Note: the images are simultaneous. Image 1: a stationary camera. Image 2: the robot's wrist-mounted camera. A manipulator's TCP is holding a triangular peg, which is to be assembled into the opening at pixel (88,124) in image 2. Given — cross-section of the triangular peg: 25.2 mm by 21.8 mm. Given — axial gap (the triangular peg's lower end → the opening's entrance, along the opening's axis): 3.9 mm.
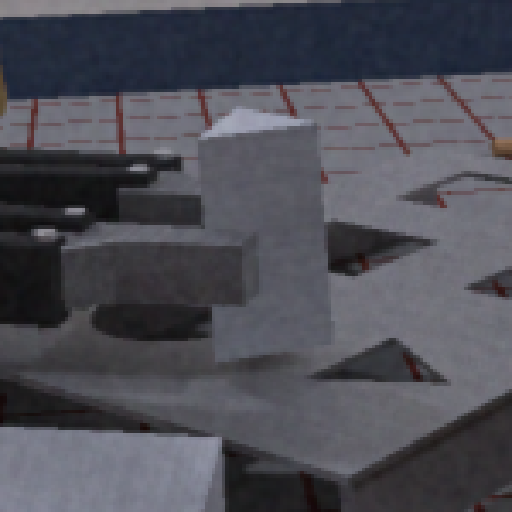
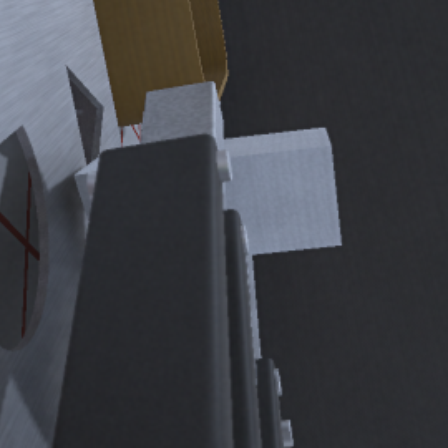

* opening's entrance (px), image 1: [382, 365]
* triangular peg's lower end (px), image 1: [267, 341]
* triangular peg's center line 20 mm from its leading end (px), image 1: [260, 251]
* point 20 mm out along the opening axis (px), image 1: [380, 273]
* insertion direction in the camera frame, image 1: [0.03, 0.99, 0.14]
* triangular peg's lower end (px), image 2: [94, 199]
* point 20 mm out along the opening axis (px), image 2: [175, 110]
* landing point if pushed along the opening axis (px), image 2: [76, 202]
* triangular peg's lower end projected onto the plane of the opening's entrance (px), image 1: [268, 359]
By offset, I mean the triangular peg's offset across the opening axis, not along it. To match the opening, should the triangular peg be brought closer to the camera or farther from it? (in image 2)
Farther
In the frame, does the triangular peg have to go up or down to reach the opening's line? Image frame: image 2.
It has to go up in the frame.
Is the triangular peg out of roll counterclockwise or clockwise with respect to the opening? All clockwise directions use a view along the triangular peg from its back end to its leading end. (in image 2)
counterclockwise
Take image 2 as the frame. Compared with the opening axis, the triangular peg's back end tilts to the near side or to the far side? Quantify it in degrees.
0 degrees
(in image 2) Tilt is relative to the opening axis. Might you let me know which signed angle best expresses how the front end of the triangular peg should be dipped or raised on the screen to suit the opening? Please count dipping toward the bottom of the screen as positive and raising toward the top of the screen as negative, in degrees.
+3°
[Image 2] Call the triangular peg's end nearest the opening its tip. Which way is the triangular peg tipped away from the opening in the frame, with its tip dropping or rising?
rising
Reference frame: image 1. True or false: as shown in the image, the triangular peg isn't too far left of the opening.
False
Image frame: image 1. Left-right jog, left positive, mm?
-24.0 mm
